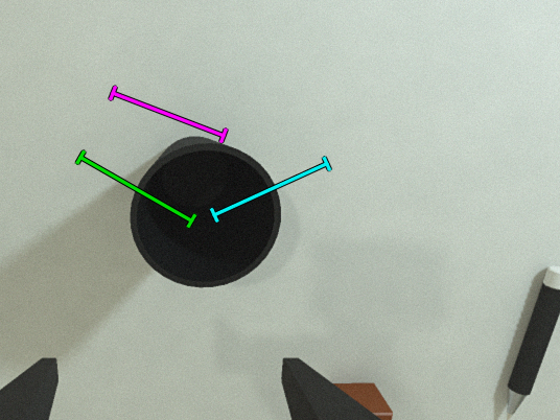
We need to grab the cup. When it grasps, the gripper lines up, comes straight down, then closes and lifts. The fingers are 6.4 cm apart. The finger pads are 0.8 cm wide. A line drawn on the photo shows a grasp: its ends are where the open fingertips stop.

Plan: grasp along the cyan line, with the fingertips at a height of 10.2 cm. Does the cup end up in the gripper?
Yes
